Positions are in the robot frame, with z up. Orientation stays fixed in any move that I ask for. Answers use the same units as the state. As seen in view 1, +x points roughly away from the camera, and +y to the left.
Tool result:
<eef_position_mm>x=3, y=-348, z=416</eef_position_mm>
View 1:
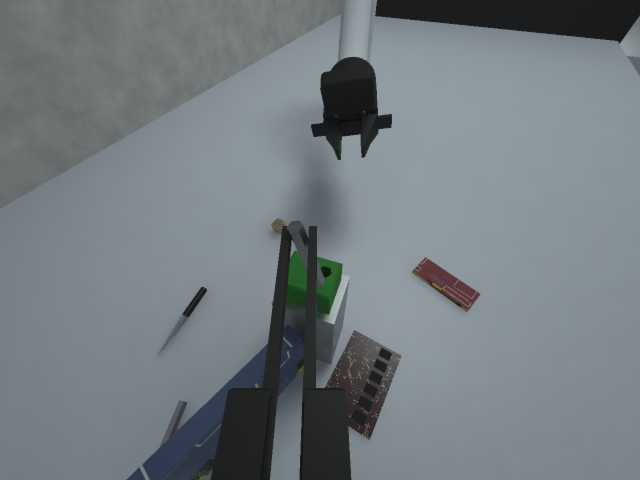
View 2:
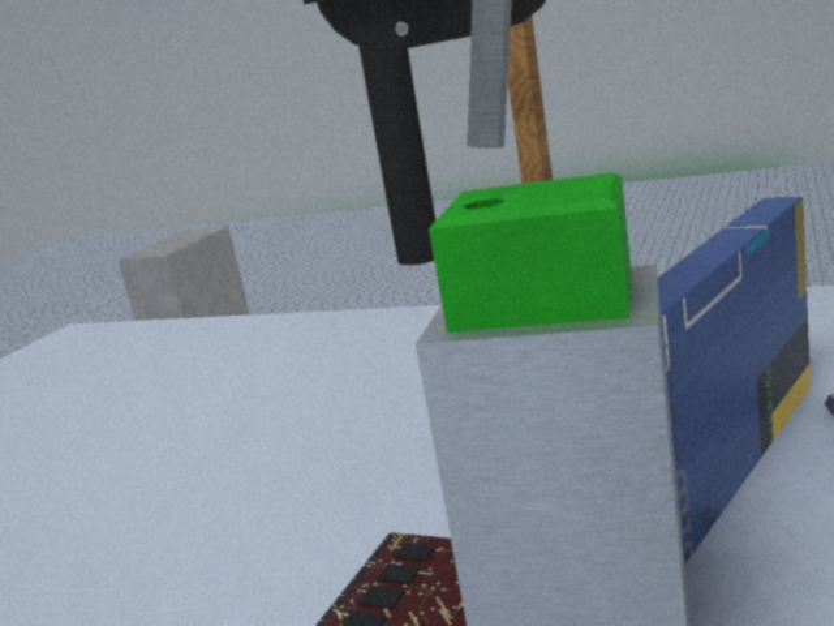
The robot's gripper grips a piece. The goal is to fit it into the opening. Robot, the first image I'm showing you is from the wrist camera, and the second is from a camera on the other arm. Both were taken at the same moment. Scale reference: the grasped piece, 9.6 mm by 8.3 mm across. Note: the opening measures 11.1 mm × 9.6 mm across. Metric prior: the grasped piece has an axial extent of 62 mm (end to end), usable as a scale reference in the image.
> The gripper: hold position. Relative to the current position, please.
x=0, y=0, z=0
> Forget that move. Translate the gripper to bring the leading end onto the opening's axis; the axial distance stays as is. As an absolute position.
x=19, y=-351, z=416
